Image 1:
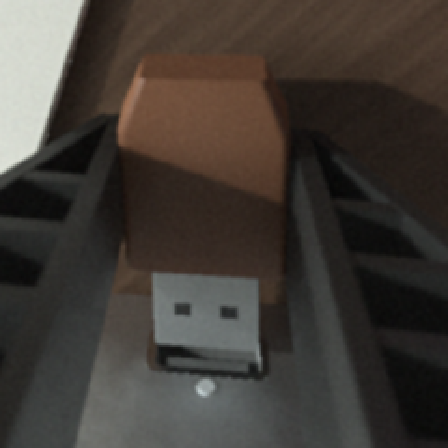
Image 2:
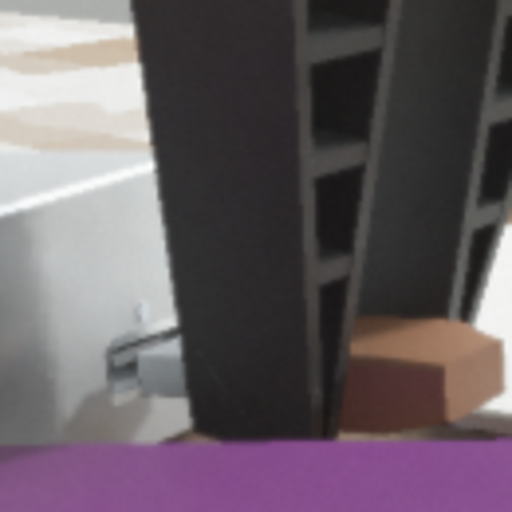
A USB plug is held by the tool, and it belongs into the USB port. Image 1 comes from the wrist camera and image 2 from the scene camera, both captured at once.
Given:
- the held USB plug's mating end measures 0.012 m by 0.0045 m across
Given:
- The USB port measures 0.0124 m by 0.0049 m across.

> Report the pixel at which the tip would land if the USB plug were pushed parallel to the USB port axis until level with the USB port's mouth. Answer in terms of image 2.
[146, 360]

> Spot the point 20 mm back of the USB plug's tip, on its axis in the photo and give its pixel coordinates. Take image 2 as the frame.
[334, 371]

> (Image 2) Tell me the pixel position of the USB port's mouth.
[146, 360]

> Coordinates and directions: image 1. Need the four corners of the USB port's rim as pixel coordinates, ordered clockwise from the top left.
[157, 334], [259, 342], [260, 374], [154, 365]

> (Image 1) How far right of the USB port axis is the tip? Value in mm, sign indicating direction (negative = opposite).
0.0

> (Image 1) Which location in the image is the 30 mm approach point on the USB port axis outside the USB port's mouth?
[204, 140]

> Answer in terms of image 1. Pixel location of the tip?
[207, 334]

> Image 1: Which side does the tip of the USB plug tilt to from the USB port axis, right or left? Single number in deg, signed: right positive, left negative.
0

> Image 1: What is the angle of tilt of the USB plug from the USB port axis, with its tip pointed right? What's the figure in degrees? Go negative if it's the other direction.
0

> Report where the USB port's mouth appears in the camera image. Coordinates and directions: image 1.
[207, 353]

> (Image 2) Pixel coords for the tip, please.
[168, 362]

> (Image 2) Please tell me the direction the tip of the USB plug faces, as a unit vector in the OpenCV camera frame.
[-0.84, -0.05, 0.54]

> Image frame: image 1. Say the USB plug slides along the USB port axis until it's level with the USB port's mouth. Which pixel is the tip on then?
[207, 352]

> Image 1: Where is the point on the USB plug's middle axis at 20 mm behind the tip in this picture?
[204, 195]

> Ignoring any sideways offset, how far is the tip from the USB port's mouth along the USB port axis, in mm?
2.8 mm

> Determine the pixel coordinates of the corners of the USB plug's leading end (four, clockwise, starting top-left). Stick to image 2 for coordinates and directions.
[134, 353], [197, 328], [201, 370], [138, 396]

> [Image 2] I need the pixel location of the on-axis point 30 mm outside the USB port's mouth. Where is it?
[396, 374]
